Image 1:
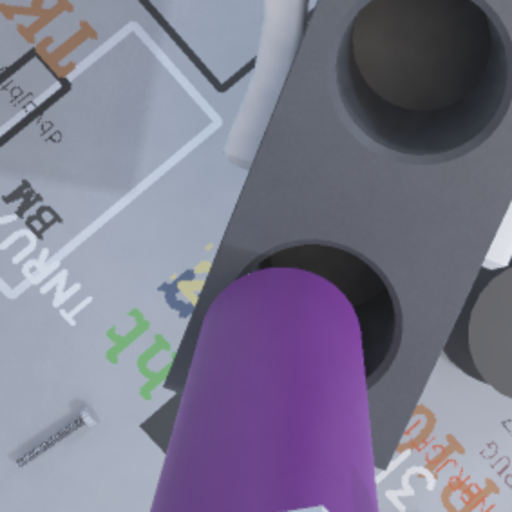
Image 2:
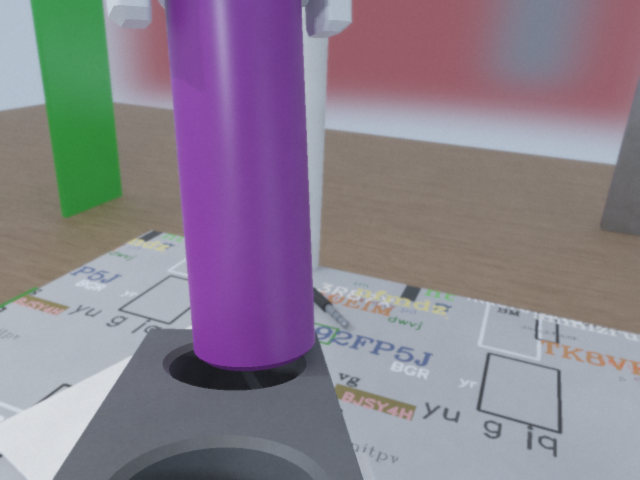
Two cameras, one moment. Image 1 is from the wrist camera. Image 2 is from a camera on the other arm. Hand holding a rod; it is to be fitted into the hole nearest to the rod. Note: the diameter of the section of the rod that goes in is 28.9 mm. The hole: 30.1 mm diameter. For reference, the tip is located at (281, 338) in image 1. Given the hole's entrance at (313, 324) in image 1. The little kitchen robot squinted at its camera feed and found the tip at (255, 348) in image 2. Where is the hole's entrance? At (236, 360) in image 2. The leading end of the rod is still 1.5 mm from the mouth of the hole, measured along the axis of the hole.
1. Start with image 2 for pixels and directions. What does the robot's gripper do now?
Swing the rod's back end 6 degrees right, pivoting on its tip. Shift the rod 4.5 mm left and 4.2 mm towards the camera. Then slide it straight in.
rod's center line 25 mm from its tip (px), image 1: (276, 404)
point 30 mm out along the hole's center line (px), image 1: (292, 401)
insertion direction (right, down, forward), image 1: [-0.02, -0.23, 0.97]
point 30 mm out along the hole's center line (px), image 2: (241, 233)
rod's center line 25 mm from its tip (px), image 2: (249, 247)
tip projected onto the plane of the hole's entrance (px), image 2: (255, 354)
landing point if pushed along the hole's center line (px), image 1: (282, 335)
